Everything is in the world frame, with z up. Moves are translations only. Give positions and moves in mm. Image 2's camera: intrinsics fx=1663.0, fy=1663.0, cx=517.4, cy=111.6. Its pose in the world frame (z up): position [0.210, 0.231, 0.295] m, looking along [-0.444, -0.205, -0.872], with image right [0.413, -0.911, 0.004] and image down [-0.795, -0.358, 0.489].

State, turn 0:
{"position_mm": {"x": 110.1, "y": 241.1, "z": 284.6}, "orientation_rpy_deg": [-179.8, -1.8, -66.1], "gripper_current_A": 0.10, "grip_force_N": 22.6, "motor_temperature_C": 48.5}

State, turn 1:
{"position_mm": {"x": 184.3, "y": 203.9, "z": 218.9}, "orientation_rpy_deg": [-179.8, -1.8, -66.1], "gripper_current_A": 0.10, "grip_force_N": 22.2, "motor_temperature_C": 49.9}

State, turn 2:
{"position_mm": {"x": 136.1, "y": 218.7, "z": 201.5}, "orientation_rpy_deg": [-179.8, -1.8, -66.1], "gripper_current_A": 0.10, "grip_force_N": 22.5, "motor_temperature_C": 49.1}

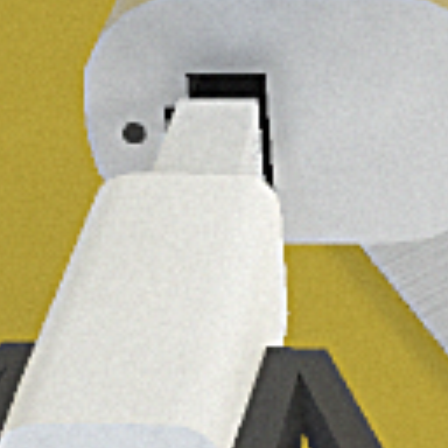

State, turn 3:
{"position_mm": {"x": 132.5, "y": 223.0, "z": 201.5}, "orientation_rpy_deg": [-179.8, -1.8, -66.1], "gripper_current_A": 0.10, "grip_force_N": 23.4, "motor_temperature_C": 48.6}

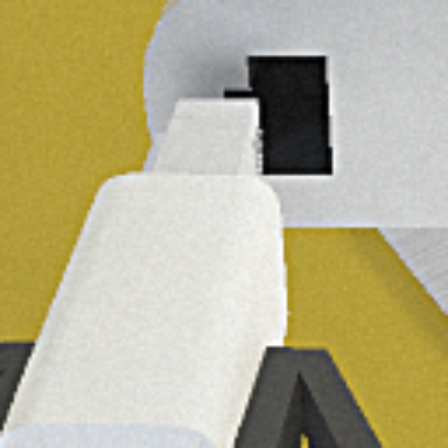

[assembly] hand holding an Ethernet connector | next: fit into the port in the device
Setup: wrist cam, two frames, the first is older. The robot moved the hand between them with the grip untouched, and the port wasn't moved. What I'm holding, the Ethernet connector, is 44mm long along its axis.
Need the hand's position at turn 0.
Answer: {"x": 110.1, "y": 241.1, "z": 284.6}
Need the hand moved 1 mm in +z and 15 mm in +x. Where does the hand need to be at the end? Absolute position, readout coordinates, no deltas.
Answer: {"x": 147.5, "y": 223.0, "z": 202.5}
